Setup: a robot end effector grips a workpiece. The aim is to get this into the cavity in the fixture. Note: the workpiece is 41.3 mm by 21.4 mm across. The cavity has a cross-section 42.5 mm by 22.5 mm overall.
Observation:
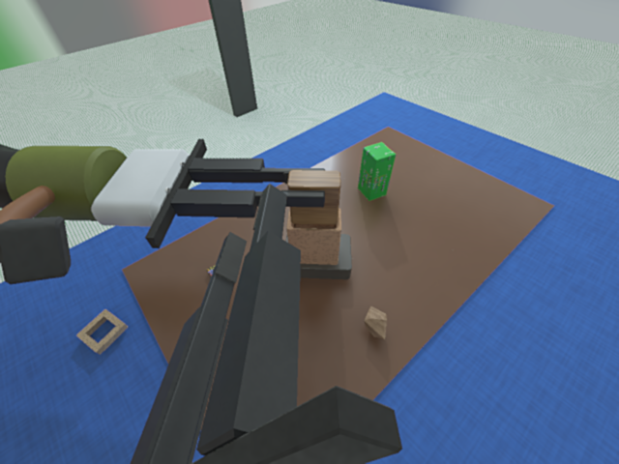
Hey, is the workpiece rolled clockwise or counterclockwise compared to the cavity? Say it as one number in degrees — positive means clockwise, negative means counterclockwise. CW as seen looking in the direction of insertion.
0

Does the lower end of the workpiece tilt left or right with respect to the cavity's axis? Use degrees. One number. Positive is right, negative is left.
0

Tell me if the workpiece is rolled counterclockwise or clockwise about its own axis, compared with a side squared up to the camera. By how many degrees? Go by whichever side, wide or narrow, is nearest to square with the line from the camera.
2° clockwise

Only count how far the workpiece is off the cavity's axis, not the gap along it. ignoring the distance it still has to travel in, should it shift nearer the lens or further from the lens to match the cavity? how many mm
further from the lens, 5.7 mm

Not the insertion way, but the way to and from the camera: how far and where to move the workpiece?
5.7 mm farther from the camera
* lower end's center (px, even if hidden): (314, 216)
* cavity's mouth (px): (314, 218)
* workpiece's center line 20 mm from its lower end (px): (314, 199)
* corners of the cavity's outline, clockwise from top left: (292, 209), (337, 210), (337, 228), (290, 226)
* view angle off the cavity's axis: 44°
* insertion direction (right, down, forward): [0.03, 0.66, 0.75]
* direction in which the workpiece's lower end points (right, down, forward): [0.03, 0.66, 0.75]
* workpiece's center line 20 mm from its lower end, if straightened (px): (314, 199)
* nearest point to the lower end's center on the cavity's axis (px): (314, 211)
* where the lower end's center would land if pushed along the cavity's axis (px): (314, 222)
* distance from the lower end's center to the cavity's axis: 5.8 mm
